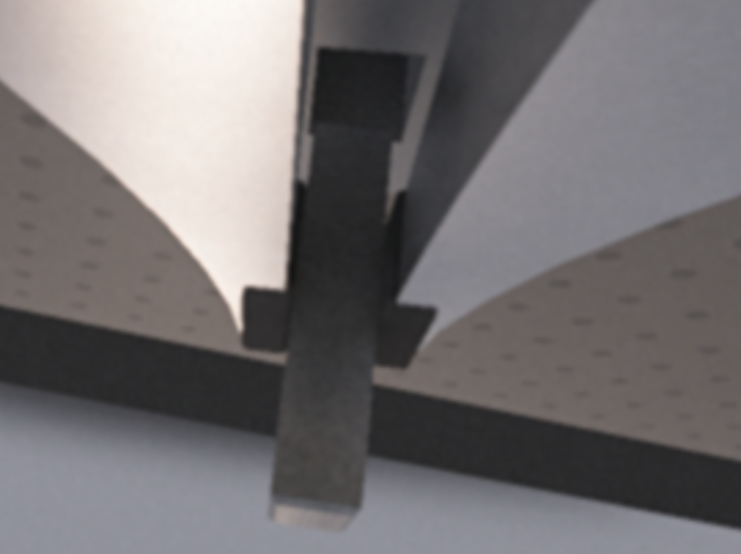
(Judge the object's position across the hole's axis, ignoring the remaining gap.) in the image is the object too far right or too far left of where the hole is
too far left
